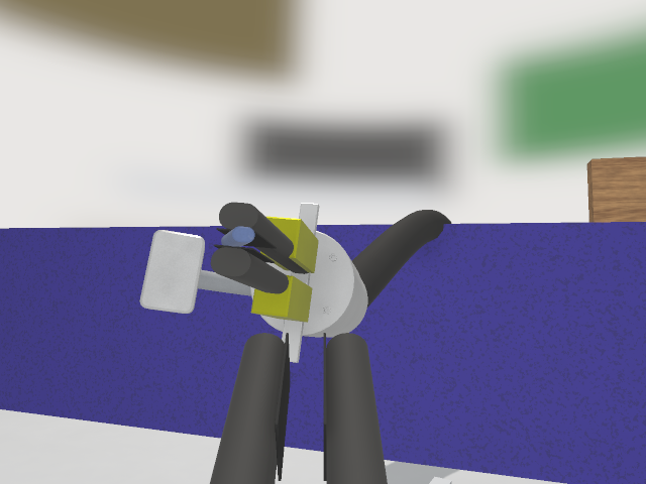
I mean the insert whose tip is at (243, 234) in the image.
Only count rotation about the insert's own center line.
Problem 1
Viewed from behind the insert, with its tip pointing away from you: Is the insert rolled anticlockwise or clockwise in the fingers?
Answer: Clockwise
